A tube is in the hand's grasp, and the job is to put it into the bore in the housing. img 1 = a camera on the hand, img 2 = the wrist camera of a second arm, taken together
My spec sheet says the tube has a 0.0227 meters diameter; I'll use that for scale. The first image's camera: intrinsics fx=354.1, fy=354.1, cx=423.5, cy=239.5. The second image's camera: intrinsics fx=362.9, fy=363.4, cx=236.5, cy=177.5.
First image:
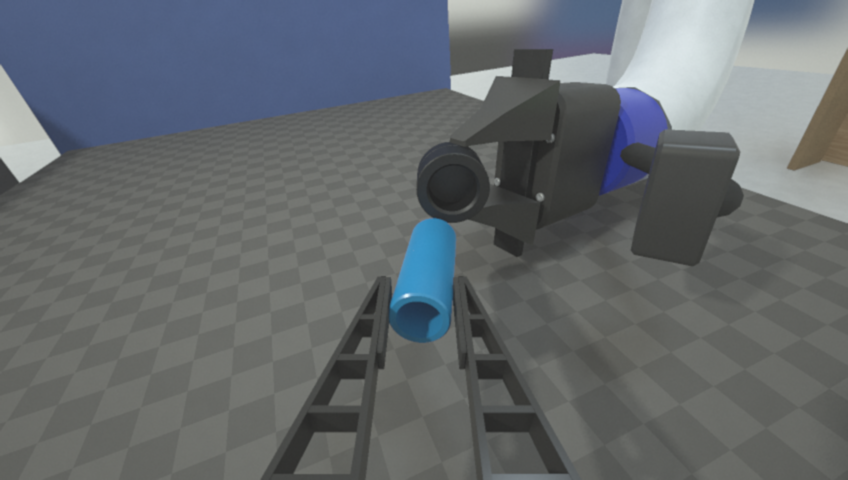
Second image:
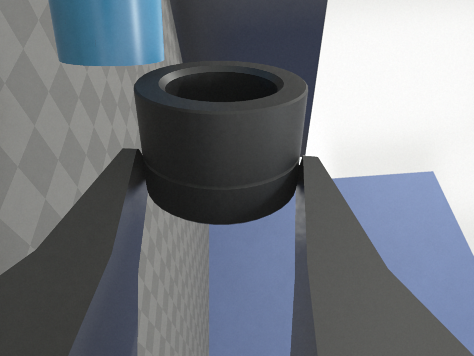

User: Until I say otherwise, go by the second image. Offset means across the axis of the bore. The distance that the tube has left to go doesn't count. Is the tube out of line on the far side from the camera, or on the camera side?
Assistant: On the far side from the camera, 14.9 mm.
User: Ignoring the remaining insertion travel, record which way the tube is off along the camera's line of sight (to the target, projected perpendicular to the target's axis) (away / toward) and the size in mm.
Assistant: Away, 14.9 mm
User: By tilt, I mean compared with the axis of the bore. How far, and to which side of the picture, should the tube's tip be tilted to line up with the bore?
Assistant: 2° to the right
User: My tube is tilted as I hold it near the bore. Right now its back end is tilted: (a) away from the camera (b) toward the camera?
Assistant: a
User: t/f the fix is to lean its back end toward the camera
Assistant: true
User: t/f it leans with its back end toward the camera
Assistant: false
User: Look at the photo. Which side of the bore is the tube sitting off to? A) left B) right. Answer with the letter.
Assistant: A
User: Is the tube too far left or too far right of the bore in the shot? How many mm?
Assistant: Left, 22.4 mm
